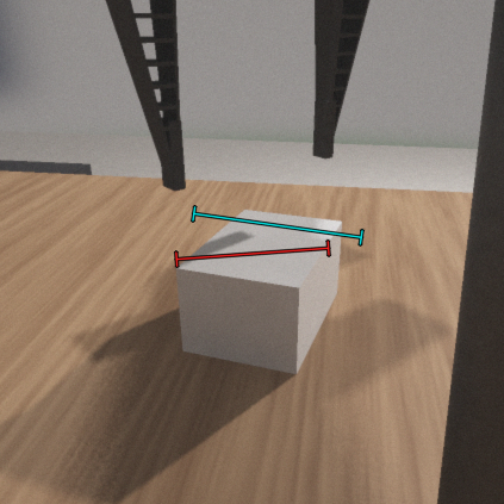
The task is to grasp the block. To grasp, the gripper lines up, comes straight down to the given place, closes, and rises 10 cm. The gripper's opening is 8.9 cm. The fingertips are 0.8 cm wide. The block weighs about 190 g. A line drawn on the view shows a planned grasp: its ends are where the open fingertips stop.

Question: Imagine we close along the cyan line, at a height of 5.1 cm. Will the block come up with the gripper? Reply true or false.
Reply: false
